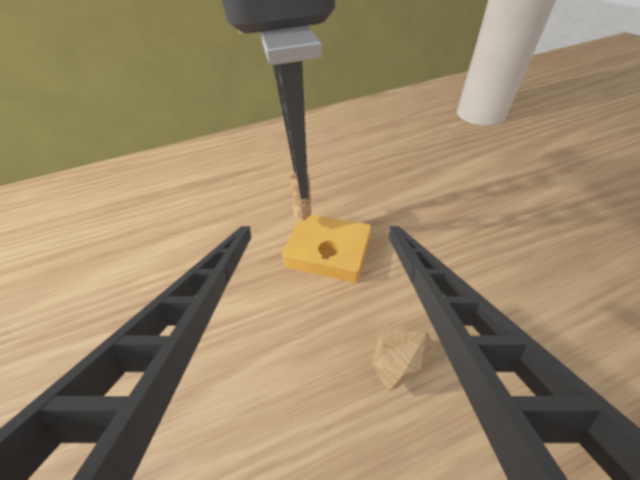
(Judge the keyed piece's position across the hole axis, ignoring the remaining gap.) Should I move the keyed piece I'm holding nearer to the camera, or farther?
I should move it nearer.
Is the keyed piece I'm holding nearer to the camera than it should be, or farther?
It's farther than it should be.
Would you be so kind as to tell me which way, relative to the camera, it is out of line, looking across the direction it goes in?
Away from the camera
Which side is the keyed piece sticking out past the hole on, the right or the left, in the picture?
left
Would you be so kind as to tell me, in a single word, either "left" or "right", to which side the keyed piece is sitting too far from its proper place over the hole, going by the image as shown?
left
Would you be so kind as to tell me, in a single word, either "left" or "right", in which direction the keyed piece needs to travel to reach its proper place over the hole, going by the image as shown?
right
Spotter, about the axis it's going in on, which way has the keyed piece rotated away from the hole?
Counterclockwise
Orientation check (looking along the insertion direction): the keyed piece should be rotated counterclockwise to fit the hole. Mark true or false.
False
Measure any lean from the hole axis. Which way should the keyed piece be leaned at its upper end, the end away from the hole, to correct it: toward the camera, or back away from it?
Toward the camera
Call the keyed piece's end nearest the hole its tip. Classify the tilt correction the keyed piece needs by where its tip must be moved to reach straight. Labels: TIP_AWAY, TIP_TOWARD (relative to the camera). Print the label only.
TIP_AWAY
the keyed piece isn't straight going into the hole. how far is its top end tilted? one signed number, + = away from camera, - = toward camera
+11°
